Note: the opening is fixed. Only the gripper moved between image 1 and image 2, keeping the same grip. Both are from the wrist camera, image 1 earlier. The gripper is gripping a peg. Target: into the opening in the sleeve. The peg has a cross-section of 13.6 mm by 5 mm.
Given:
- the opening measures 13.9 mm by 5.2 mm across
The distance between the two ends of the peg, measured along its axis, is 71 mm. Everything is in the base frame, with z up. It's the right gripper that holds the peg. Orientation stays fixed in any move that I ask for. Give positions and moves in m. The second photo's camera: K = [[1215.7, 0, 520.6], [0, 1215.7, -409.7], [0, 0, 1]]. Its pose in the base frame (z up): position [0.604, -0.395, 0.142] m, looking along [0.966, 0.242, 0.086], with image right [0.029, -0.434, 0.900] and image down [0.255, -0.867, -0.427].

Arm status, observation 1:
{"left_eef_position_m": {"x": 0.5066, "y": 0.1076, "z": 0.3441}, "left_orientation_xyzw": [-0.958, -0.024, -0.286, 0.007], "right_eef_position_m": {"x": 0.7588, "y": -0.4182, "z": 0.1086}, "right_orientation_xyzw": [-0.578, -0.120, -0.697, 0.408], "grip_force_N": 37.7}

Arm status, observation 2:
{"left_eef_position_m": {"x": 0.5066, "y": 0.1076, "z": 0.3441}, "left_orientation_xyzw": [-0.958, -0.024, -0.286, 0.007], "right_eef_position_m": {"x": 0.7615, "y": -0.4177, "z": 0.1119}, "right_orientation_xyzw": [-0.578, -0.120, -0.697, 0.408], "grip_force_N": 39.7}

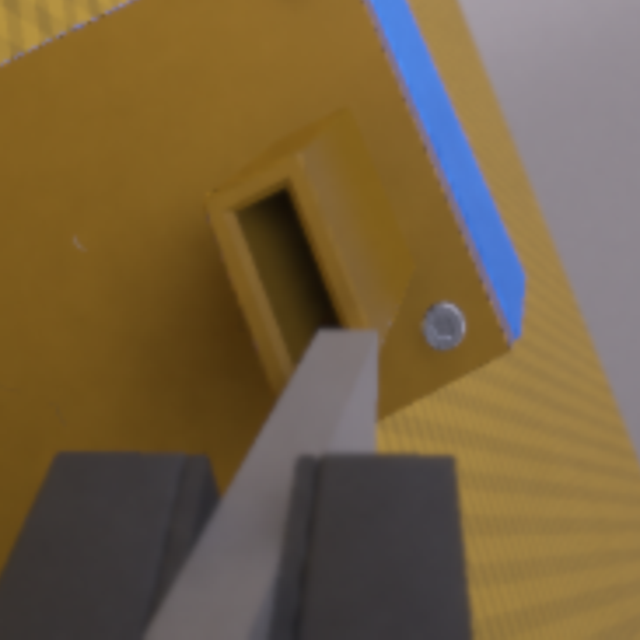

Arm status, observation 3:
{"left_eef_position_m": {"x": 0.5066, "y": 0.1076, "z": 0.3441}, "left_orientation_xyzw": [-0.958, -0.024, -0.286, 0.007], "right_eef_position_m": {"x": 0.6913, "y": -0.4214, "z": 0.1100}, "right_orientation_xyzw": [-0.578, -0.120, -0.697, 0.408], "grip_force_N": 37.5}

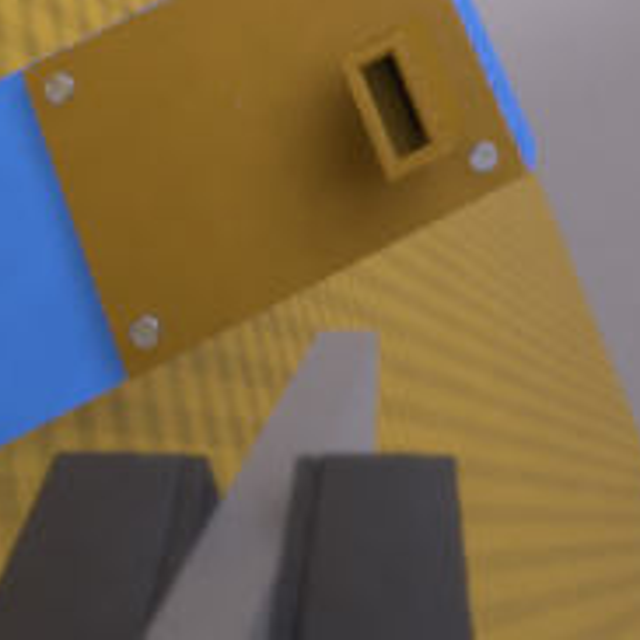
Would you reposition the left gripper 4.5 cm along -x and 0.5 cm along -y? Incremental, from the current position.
{"x": -0.0450, "y": -0.0050, "z": 0.0000}
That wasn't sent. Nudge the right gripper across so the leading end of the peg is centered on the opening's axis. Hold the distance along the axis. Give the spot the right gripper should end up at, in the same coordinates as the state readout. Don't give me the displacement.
{"x": 0.6913, "y": -0.4068, "z": 0.1098}
